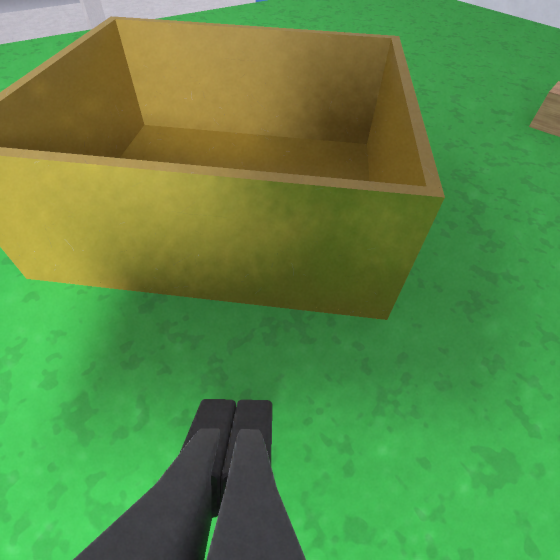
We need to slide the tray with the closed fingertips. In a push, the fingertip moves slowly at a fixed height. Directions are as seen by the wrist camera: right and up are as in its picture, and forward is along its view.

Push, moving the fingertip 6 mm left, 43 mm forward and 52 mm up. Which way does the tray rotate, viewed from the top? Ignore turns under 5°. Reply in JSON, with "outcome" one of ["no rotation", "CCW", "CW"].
{"outcome": "no rotation"}
